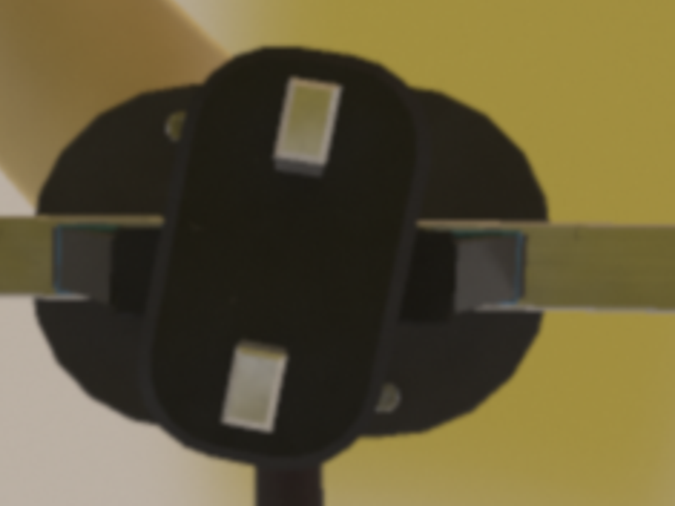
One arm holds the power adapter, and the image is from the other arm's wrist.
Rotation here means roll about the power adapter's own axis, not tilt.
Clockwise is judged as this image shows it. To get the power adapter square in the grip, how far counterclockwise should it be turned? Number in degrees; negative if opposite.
9
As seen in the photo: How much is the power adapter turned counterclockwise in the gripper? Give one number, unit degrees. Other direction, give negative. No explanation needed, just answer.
-9
